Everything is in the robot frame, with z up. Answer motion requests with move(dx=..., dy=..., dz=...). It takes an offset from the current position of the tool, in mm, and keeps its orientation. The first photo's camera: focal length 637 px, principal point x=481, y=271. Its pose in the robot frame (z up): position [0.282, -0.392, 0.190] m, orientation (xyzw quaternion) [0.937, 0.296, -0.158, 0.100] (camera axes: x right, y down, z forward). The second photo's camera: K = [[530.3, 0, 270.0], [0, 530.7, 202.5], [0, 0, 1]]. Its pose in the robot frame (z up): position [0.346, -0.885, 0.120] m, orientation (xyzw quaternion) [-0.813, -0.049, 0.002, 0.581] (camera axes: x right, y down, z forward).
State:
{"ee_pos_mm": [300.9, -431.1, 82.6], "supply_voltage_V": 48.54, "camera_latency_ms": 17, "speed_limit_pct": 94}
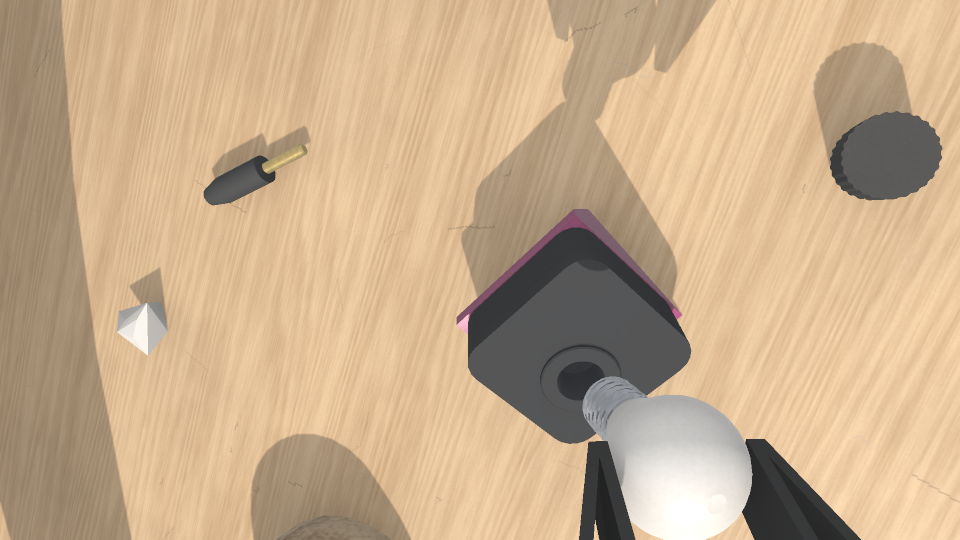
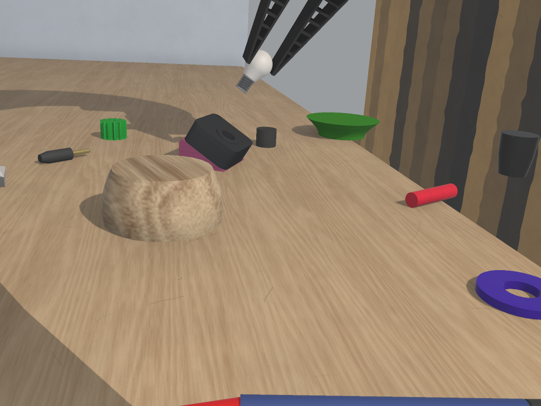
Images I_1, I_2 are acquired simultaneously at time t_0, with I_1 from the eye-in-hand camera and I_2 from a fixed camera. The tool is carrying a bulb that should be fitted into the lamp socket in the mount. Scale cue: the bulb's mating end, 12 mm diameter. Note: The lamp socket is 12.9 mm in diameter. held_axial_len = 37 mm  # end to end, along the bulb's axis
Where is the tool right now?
[300.9, -431.1, 82.6]
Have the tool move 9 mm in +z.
move(dx=0.0, dy=0.0, dz=9.0)
